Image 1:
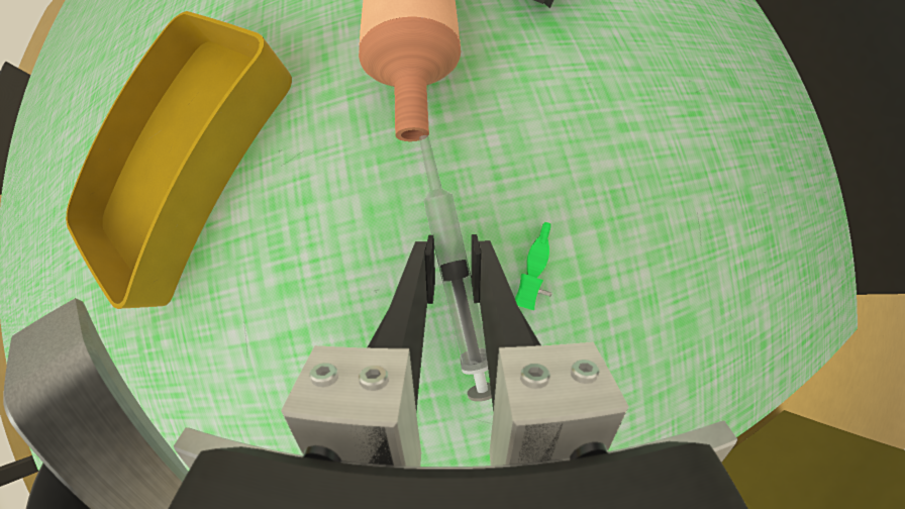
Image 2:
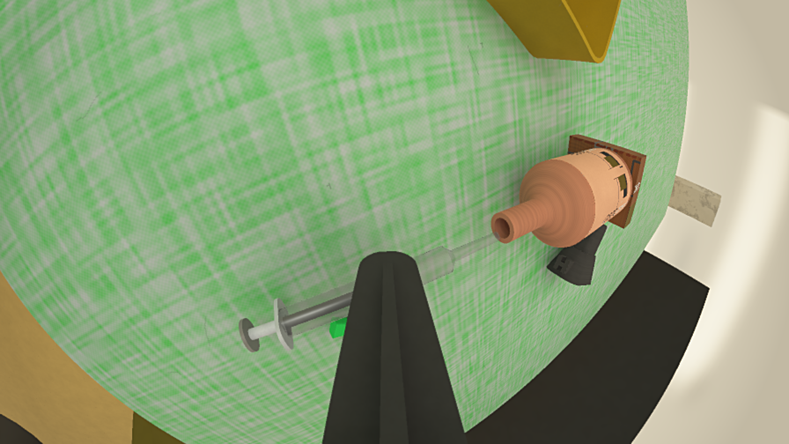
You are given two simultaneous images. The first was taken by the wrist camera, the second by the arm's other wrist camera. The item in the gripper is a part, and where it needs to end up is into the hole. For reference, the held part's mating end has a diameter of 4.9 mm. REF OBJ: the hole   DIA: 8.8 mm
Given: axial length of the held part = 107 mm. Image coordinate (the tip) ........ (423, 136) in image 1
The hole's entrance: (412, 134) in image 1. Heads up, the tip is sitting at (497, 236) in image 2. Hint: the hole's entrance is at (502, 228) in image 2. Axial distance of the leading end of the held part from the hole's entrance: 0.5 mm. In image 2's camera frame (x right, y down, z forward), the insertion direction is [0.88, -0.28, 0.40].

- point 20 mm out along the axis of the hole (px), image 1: (414, 183)
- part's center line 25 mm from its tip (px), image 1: (438, 198)
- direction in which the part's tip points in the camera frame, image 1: [-0.23, -0.97, -0.08]
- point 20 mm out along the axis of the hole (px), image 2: (465, 243)
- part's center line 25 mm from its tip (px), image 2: (445, 259)
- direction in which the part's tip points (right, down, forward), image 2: [0.92, -0.35, 0.19]
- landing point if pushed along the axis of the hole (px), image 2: (498, 235)
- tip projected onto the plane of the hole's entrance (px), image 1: (423, 135)

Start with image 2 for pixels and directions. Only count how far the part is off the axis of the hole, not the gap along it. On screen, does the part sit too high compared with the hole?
No

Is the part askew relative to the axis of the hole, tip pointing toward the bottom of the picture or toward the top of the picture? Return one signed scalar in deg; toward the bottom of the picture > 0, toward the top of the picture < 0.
-1

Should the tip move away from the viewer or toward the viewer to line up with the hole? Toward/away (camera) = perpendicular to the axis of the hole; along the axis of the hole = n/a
toward

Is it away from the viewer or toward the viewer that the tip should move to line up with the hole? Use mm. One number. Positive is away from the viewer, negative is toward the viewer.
-4.1

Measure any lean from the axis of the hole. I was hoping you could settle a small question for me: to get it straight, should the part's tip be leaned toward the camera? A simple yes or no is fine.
No

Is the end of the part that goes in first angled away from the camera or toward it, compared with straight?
toward

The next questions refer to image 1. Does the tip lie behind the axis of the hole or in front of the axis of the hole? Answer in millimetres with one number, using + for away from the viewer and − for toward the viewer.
1.3
